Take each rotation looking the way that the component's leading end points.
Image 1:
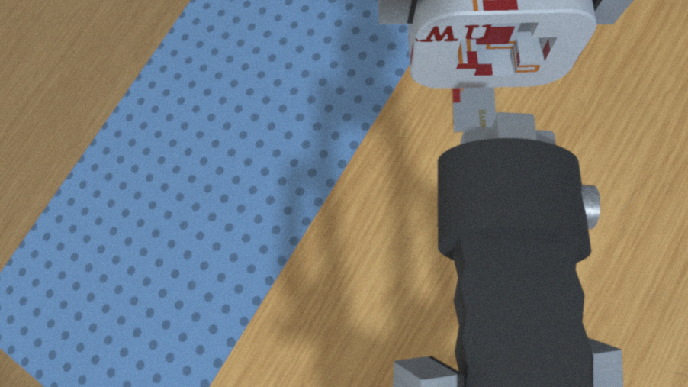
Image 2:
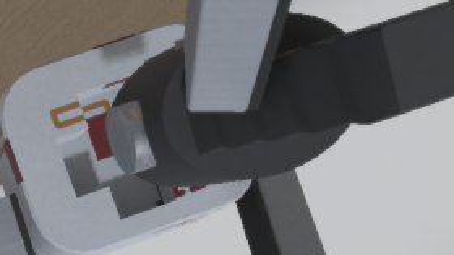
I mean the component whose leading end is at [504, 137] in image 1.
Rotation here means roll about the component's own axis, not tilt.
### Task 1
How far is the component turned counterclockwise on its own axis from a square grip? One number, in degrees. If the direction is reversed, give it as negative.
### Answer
19

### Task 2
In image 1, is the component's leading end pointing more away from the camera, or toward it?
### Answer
Away
